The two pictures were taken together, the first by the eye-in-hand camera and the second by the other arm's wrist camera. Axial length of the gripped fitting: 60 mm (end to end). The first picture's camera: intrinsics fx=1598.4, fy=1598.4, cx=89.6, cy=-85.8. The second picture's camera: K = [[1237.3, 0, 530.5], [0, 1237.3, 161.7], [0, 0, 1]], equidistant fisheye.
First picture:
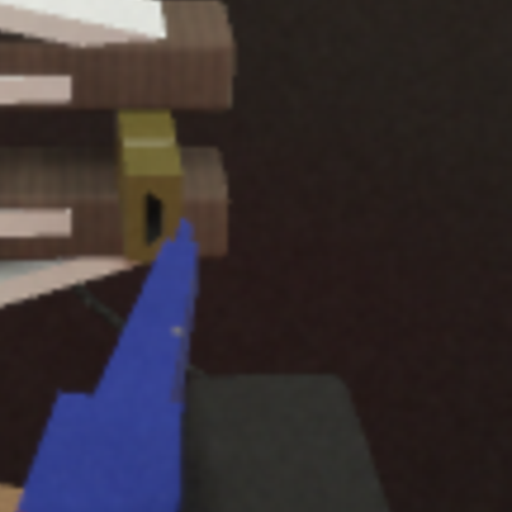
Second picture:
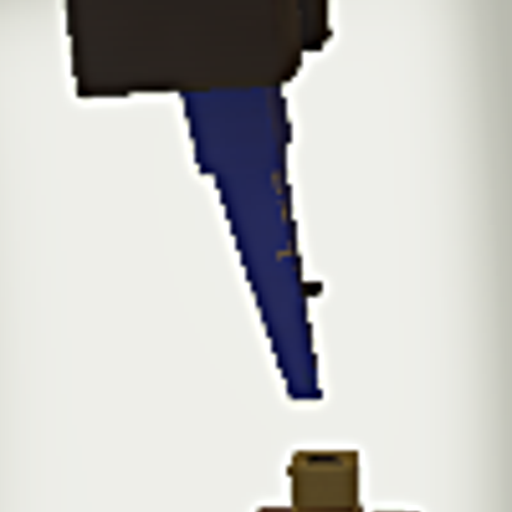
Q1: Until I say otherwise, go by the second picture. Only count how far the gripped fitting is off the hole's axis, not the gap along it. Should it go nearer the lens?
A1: Yes

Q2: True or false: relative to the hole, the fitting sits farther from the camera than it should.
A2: True

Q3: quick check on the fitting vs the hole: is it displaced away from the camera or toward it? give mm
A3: away from the camera, 2.7 mm

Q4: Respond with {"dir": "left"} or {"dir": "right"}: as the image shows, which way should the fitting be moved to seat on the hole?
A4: {"dir": "right"}

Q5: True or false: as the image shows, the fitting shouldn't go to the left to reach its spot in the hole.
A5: True

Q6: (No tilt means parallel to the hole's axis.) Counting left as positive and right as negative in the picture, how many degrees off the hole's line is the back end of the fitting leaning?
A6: 8°

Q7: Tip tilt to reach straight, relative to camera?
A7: 10° toward the camera.

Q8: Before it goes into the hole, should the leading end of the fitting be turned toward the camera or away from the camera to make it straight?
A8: toward

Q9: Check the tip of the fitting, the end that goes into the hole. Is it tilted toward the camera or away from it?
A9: Away from it
